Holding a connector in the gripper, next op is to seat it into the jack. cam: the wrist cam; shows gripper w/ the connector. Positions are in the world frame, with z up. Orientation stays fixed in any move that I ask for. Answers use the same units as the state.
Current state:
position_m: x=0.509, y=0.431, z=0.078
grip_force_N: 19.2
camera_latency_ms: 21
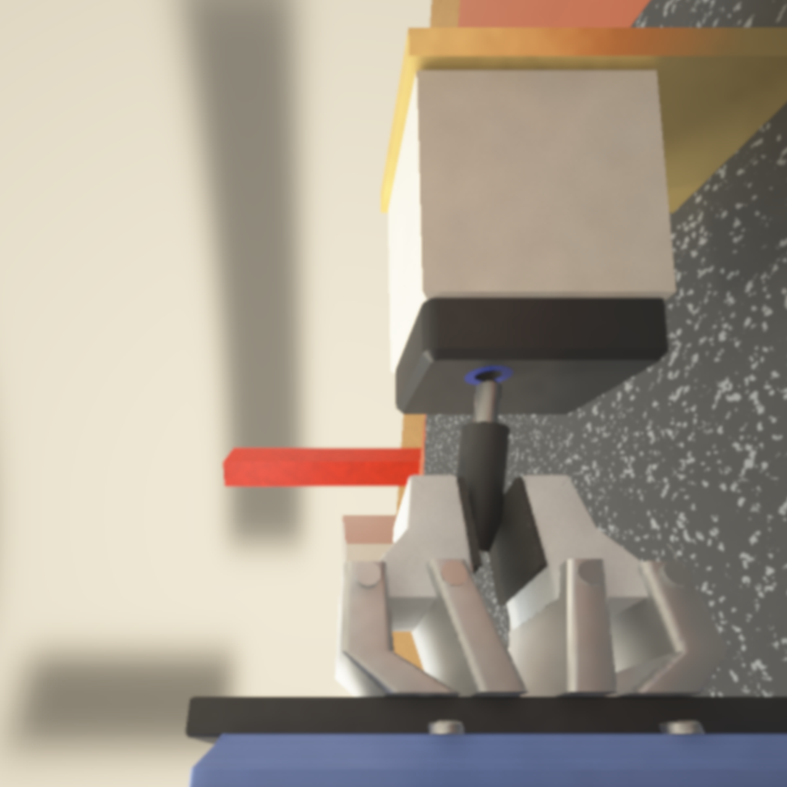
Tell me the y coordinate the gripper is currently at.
0.431 m
